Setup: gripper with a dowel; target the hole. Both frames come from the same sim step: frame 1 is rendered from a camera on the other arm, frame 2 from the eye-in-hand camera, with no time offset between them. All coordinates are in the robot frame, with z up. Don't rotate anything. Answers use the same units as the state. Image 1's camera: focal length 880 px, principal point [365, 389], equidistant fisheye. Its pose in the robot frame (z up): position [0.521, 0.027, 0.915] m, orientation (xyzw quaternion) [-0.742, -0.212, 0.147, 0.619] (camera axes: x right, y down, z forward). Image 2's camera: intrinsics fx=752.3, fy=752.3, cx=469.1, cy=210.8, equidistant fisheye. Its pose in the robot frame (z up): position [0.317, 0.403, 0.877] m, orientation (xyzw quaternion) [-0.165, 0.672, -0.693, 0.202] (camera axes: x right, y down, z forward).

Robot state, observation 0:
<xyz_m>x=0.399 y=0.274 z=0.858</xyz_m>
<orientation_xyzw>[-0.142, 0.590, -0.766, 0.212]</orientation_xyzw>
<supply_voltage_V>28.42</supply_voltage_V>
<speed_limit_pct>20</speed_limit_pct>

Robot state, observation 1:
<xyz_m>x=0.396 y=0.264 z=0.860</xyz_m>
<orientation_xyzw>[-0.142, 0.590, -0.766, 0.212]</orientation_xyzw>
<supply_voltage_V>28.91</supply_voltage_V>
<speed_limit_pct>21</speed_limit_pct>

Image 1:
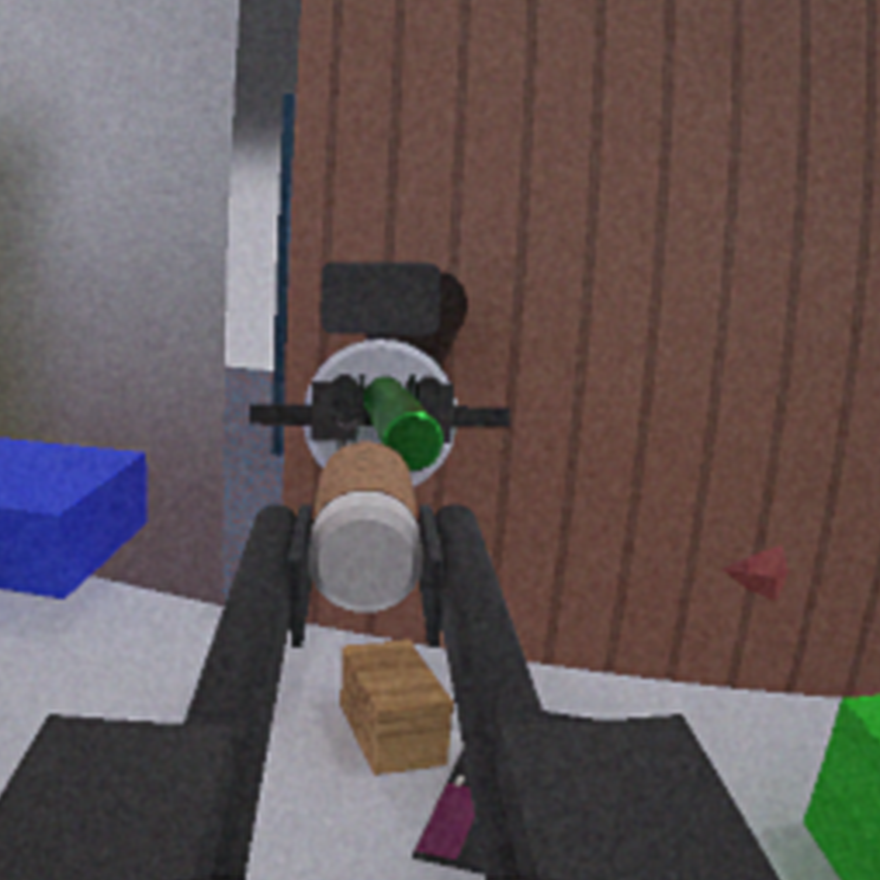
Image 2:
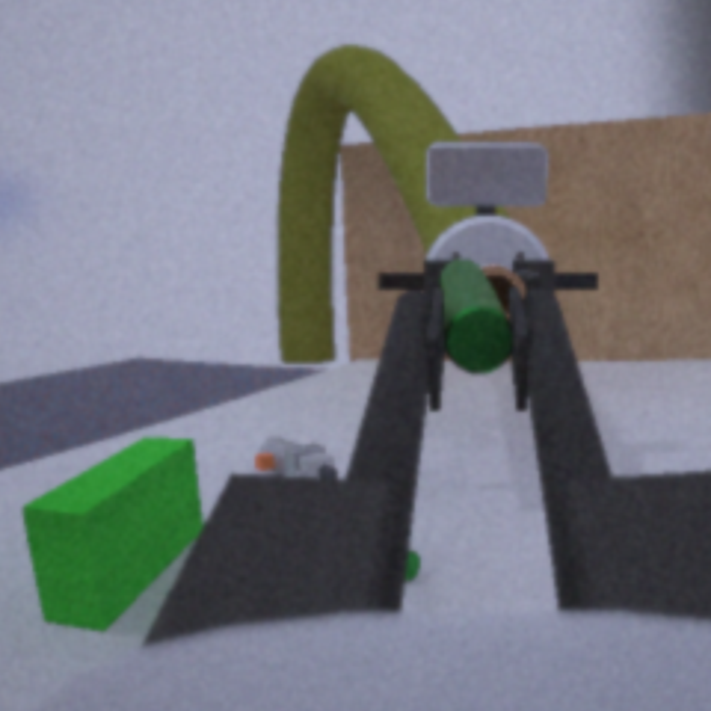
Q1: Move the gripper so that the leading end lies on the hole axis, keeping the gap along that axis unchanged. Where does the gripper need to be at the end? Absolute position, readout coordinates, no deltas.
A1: x=0.387 y=0.259 z=0.853

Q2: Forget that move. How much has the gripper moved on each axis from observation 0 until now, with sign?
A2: x=-0.003 y=-0.010 z=0.002
